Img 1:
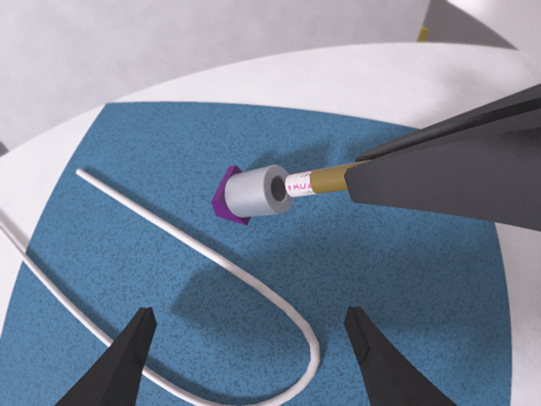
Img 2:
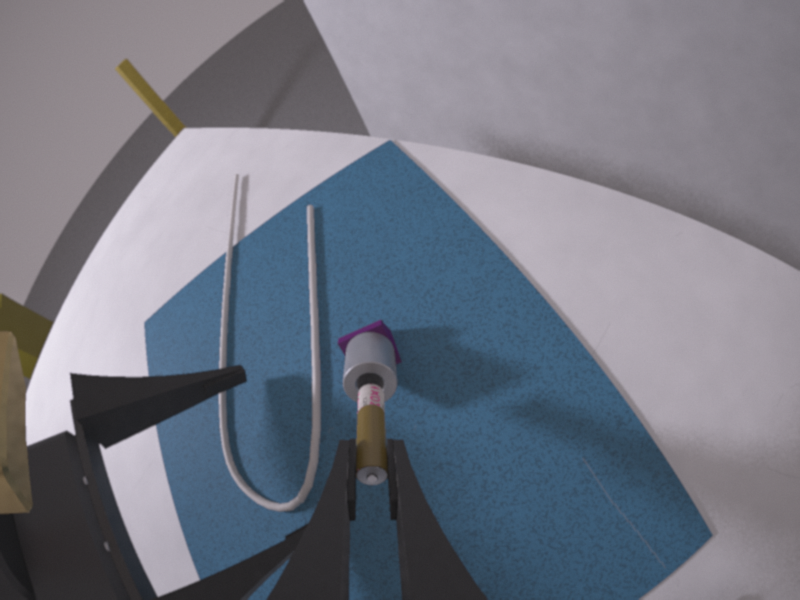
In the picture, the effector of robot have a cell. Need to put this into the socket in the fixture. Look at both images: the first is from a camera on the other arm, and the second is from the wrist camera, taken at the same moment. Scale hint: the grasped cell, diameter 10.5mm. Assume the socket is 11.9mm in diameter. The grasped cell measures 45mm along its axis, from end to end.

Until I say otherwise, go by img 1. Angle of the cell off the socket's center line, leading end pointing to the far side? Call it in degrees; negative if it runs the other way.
0
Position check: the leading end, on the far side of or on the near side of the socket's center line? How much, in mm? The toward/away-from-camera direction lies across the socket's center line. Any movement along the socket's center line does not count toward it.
0 mm
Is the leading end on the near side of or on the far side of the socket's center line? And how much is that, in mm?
0 mm
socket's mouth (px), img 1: (279, 189)
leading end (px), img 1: (291, 185)
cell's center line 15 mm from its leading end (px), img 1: (319, 181)
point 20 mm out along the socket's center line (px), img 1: (315, 183)
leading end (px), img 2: (371, 393)
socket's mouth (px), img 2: (370, 384)
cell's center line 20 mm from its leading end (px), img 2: (371, 426)
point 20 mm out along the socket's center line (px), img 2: (370, 415)
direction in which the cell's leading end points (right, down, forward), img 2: [-0.06, -0.38, 0.92]
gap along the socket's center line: 7 mm
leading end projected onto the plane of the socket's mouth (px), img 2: (371, 384)
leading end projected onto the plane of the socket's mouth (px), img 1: (279, 187)
